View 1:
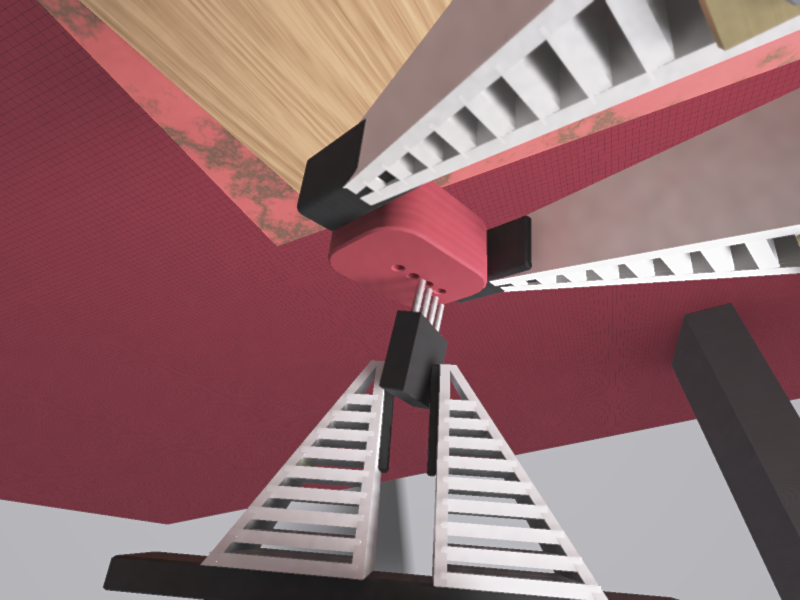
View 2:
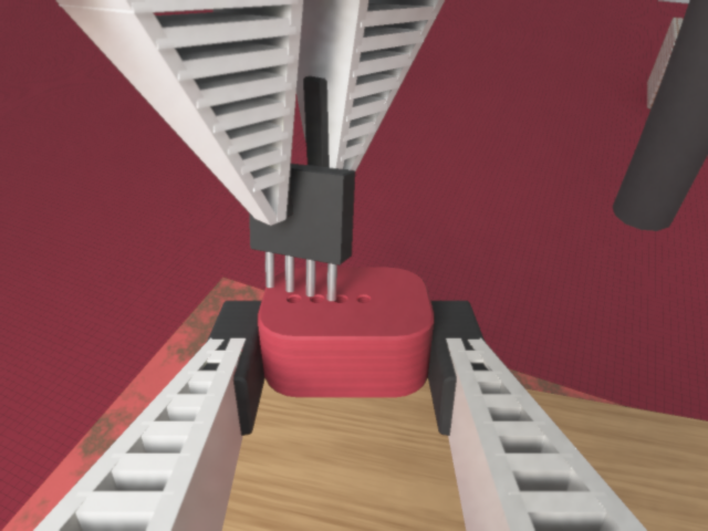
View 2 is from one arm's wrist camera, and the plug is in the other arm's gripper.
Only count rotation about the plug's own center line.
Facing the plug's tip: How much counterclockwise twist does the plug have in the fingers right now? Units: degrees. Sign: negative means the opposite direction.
-19

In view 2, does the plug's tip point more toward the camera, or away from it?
away
